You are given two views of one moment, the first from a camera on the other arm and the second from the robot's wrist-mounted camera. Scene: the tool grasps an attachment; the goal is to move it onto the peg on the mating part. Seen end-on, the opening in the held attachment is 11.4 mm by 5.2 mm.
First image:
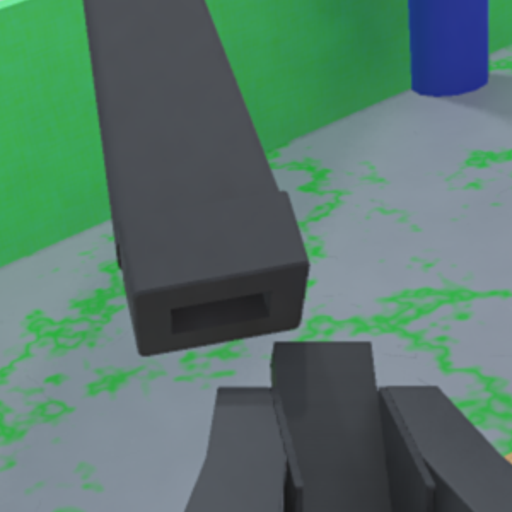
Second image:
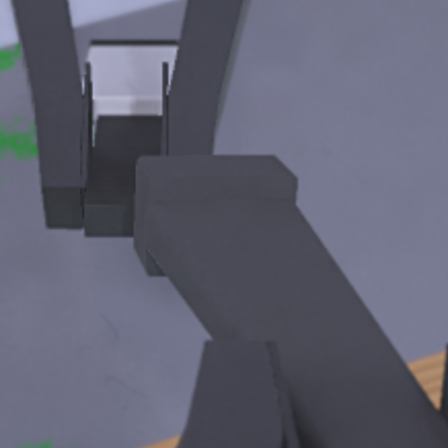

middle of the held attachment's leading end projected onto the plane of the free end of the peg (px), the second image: (204,195)
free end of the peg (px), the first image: (319,353)
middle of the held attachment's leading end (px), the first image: (221,313)
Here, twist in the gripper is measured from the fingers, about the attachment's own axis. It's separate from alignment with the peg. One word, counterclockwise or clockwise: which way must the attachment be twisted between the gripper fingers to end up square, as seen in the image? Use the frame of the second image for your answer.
counterclockwise
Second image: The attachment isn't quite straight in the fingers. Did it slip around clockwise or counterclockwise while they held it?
It slipped around clockwise, 2.1 degrees.
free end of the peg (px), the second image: (122,221)
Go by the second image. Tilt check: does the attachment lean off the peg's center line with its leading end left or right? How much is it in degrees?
10.4° left
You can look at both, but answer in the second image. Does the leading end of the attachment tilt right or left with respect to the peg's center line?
left
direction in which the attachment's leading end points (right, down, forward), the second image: [-0.15, -0.44, 0.89]
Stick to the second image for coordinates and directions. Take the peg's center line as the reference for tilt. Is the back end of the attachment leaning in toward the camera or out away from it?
toward
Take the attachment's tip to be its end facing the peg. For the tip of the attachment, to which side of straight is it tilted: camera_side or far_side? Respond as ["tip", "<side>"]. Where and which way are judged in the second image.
["tip", "far_side"]
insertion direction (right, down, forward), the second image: [0.03, -0.48, 0.88]
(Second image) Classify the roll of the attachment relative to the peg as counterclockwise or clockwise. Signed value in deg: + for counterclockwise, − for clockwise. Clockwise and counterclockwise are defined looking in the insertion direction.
-2.3
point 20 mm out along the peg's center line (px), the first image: (307,217)
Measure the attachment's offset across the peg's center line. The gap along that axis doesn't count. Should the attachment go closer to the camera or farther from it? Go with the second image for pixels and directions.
Farther
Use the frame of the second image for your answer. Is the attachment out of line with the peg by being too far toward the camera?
Yes
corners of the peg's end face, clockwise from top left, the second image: (83,204), (161,205), (161,237), (84,236)
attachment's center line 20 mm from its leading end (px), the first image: (186,176)
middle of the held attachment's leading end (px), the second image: (204,202)
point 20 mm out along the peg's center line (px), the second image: (118,276)
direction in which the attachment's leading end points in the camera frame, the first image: [0.18, 0.88, -0.43]
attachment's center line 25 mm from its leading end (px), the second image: (249,265)
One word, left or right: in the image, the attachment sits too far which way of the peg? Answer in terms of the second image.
right
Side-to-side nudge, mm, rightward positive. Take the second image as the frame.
-11 mm
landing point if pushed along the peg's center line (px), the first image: (221,335)
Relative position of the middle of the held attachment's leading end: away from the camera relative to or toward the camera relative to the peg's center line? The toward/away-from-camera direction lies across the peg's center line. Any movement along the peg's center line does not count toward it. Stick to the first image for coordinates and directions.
toward
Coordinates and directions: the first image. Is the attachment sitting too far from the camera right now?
No
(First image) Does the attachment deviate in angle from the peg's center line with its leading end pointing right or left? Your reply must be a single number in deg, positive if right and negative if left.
10.0
